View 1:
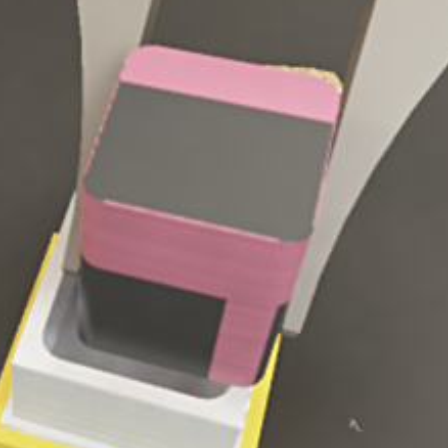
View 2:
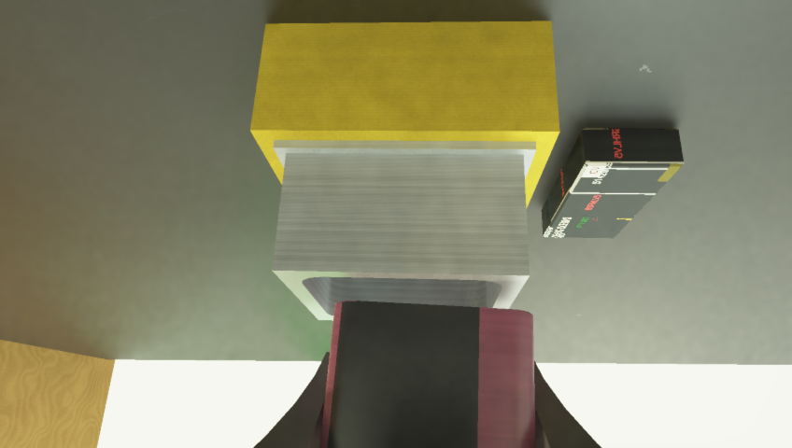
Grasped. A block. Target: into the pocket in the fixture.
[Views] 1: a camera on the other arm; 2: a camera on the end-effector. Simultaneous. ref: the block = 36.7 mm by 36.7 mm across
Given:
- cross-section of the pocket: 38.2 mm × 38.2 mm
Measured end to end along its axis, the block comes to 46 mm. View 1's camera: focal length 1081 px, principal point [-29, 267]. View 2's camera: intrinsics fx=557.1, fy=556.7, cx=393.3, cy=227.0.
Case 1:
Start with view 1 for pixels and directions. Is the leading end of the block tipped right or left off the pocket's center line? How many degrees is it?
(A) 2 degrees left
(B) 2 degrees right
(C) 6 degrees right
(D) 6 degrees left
B
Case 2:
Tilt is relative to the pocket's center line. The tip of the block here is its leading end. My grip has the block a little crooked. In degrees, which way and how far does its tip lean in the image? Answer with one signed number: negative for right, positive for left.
-2°
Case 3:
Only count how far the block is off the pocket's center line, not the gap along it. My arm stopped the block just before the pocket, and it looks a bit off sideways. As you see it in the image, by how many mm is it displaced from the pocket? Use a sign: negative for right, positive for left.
-6.1 mm
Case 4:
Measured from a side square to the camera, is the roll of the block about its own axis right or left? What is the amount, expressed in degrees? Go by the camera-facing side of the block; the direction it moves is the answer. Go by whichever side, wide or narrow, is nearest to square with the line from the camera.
left, 4 degrees
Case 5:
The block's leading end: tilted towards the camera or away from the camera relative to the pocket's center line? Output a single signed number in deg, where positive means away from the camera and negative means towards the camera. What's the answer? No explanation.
0
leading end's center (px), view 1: [185, 291]
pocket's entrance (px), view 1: [152, 300]
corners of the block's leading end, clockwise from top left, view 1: [119, 202], [294, 242], [261, 393], [71, 344]
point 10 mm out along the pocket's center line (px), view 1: [157, 272]
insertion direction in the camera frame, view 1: [0.03, 0.57, 0.82]
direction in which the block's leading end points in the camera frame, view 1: [0.06, 0.57, 0.82]
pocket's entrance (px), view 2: [403, 302]
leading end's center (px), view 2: [432, 323]
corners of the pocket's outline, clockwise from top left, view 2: [296, 276], [505, 280], [485, 321], [330, 317]
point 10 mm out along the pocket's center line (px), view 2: [402, 349]
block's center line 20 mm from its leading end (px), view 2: [427, 425]
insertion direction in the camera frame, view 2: [0.04, -0.94, 0.35]
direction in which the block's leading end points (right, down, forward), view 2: [0.07, -0.93, 0.35]
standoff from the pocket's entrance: 4.7 mm
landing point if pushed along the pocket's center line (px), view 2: [432, 301]
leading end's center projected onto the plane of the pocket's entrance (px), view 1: [182, 304]
